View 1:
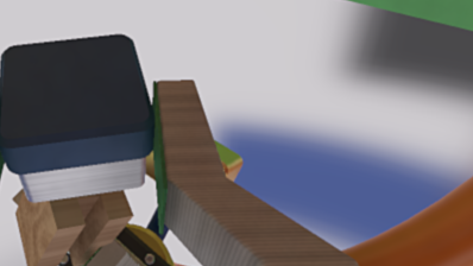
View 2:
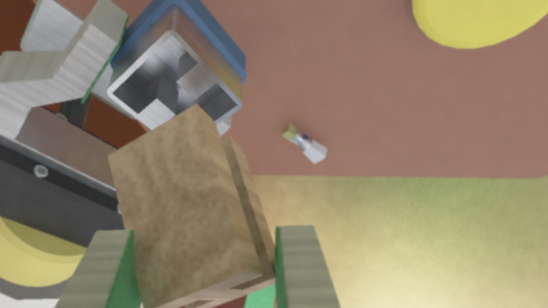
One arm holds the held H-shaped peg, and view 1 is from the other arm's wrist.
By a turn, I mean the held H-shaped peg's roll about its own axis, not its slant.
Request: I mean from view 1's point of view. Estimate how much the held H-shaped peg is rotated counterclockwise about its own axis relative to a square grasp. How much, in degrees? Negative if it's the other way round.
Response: -22
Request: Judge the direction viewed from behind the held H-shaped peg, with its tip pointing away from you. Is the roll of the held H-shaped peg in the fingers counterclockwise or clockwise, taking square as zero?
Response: counterclockwise
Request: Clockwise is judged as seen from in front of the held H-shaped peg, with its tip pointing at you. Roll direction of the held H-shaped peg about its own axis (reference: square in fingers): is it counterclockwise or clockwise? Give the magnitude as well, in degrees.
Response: clockwise, 22°
